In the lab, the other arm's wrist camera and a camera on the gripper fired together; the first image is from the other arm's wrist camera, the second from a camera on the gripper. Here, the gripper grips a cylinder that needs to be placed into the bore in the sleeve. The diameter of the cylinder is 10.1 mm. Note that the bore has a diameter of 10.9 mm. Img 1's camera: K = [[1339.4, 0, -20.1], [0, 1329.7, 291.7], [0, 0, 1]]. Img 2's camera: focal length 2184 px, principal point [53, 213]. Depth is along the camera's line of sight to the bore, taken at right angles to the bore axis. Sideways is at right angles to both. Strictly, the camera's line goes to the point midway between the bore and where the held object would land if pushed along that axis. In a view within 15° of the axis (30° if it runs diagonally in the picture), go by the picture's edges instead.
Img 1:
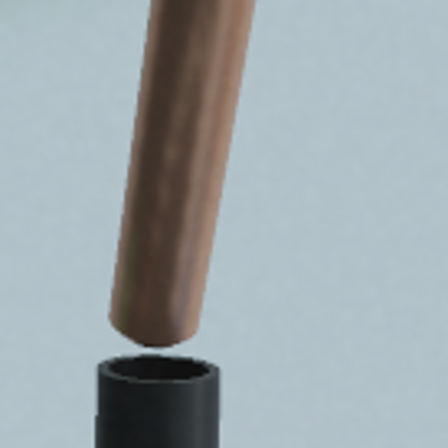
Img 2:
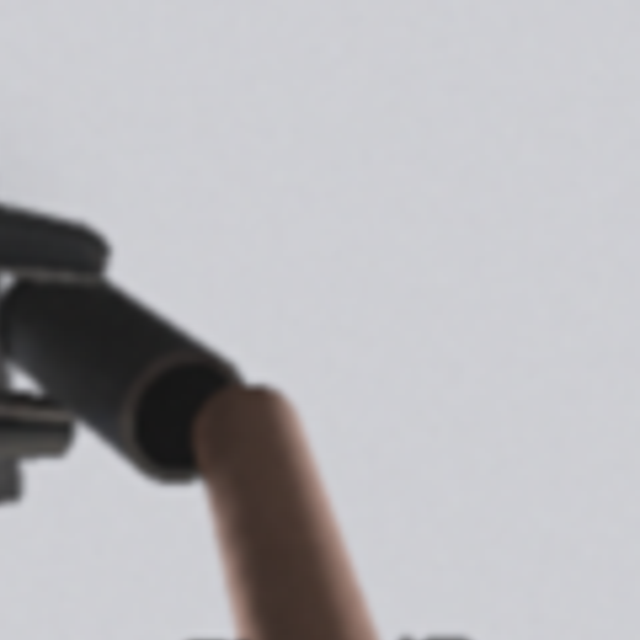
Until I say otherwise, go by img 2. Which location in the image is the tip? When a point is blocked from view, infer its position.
[247, 430]
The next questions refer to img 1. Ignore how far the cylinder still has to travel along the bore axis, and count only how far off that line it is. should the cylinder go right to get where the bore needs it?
yes
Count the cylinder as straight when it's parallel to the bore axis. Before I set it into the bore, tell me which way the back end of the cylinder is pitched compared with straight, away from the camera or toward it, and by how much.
Toward the camera by 20.1°
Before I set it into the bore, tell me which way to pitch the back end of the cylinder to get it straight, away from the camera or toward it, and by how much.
Away from the camera by 20.1°
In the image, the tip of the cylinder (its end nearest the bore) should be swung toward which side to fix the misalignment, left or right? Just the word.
right
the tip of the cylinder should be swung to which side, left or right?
right
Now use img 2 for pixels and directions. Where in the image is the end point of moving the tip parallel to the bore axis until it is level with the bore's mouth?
[231, 419]
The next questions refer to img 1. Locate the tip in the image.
[152, 329]
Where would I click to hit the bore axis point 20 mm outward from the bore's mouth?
[163, 185]
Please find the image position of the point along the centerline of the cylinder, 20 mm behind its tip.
[177, 168]
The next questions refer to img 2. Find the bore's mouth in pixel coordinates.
[186, 417]
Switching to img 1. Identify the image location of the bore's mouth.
[158, 368]
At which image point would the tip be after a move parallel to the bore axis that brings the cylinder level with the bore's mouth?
[151, 358]
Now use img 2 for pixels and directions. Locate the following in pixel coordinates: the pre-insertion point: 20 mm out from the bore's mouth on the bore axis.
[286, 492]
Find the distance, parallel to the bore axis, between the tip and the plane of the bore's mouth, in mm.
3 mm
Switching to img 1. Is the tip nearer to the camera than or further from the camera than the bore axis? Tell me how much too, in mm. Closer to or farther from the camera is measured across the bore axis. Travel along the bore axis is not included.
5 mm further
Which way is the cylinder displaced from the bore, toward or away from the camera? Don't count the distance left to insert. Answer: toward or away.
away
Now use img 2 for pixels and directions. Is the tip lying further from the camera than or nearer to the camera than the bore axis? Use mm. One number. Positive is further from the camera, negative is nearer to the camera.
+4
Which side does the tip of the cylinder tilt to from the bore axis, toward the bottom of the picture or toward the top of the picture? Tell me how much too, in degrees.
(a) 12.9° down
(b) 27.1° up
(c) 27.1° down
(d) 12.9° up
d
